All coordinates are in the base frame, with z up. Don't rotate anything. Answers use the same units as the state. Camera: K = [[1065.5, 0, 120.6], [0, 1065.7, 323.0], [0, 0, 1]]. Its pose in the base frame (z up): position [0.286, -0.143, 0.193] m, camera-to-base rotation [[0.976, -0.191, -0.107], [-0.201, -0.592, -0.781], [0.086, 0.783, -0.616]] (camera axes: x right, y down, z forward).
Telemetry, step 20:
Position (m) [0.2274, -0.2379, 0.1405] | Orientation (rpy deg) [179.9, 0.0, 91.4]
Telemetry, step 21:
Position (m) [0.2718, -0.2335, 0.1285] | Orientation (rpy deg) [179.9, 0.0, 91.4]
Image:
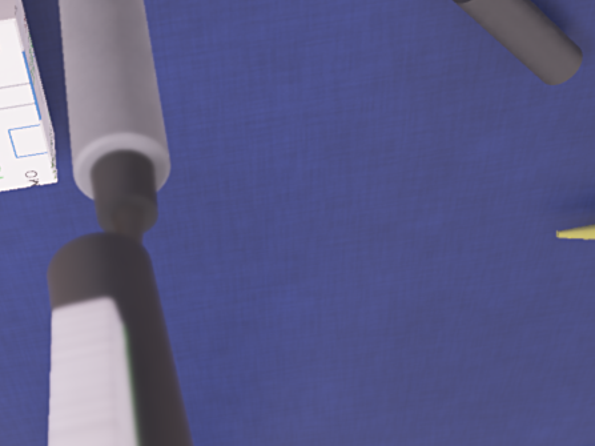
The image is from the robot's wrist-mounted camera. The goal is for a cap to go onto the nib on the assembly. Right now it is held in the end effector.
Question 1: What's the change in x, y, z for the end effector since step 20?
[0.0444, 0.0044, -0.0120]
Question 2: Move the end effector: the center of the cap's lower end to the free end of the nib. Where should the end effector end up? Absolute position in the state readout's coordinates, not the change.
[0.2758, -0.2340, 0.1254]
